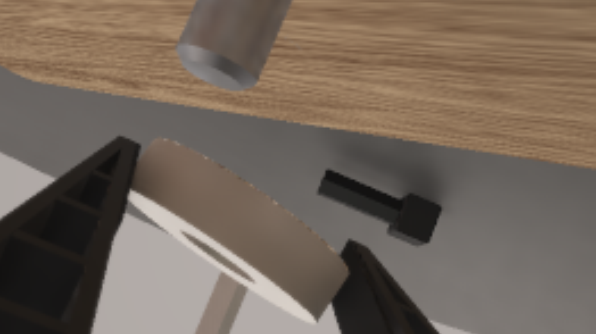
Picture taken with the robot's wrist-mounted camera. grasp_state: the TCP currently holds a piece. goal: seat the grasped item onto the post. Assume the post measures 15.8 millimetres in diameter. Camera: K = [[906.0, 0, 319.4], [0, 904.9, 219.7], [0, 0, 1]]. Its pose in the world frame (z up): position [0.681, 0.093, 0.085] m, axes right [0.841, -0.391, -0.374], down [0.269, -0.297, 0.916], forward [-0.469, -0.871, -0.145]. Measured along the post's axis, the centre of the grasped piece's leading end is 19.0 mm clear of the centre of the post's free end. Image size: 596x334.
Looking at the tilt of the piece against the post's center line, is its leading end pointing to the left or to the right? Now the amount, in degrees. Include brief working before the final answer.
Leading end at (251, 208)
10 mm back along its center line: (219, 254)
If it were straight, that would be at (230, 259)
The difference has a component of 11.8 px to the left
At about 5.6 px/mm, that's 11.8 / 5.6 = 2.1 mm
Its tail end leans asin(2.1 / 10) = 12° that way, so its leading end points to the right
=> right, 12 deg
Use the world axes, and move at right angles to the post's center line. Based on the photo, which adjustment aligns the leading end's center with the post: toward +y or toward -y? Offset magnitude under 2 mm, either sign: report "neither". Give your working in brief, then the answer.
Move to the right ≈ -15.9 mm, along [0.82, -0.58, 0.00]
Move away from the viewer ≈ -2.2 mm, along [-0.58, -0.82, 0.00]
y: -15.9 × -0.58 + -2.2 × -0.82 = 11.0 mm
=> +y
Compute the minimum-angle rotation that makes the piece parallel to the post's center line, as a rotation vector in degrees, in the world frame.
[8, 9, 0]
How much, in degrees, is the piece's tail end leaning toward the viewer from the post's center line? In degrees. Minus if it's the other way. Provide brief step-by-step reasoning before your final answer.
If it were straight, the piece would be seen about 83° from end-on
It's seen about 81° from end-on
Its tail end leans 83 - 81 = 2° toward the viewer, so its leading end points away from the viewer
=> 2
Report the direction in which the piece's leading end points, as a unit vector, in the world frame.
[0.16, -0.13, -0.98]
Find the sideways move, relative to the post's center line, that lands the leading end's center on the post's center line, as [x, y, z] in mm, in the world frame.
[-11.7, 11.0, 0.0]
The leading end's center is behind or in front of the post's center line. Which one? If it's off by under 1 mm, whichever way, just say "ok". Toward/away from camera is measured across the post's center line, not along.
behind
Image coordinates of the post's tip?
(212, 76)
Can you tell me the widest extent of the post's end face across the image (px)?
66 px
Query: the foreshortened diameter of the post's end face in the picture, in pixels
16 px
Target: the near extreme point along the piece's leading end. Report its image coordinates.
(265, 194)
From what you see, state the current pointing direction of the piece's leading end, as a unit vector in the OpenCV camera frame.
[0.55, -0.81, 0.18]
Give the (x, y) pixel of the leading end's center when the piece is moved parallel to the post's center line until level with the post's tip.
(291, 114)
